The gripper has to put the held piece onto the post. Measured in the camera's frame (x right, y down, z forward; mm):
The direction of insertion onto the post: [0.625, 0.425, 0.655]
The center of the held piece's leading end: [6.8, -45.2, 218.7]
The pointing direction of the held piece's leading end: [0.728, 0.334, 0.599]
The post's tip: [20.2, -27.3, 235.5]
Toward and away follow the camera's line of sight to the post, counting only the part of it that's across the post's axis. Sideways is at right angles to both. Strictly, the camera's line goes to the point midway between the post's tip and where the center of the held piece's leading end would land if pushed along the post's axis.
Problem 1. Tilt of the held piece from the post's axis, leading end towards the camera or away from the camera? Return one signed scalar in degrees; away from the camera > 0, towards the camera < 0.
-2
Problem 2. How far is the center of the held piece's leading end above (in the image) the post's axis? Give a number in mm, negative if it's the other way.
6.9
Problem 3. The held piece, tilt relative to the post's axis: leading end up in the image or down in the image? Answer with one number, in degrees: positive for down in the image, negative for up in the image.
-8
